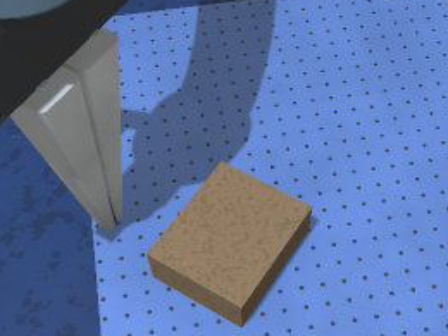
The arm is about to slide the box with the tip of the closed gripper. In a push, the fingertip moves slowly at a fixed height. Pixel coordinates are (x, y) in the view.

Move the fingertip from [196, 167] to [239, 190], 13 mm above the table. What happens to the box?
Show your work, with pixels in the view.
In the view, it goes mostly right.
The center of mass is at [231, 242].
The push's line passes above the center of mass.
Pushing right, above the center of mass, turns it clockwise.
Answer: It slides, and turns clockwise by about 15° (seen from above).
